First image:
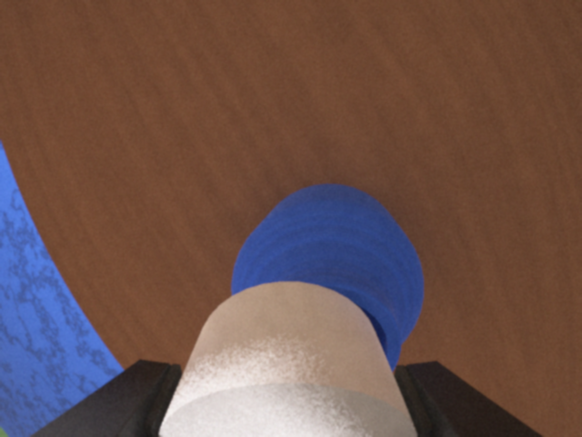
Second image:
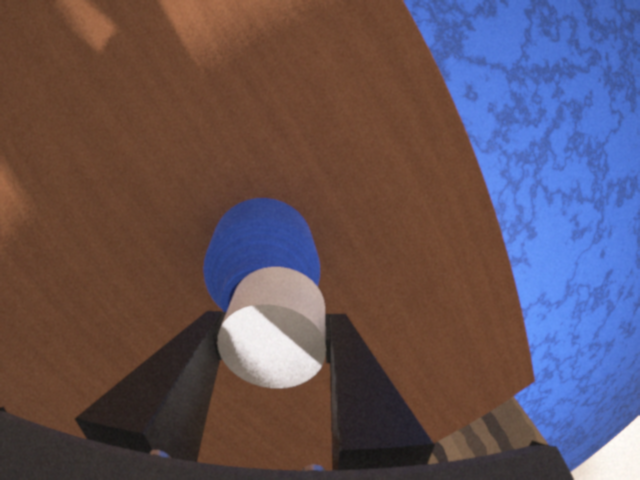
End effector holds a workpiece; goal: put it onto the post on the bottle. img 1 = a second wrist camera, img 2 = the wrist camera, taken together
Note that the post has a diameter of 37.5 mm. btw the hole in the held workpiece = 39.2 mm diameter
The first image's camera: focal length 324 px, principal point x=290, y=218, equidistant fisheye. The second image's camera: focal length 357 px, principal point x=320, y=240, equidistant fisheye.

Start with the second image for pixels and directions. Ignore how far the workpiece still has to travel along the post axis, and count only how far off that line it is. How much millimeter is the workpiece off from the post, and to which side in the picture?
7.9 mm to the right
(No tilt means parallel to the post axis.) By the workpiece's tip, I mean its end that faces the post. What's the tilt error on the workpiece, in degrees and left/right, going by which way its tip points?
7.6° right
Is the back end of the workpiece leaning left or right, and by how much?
Left, 7.6°
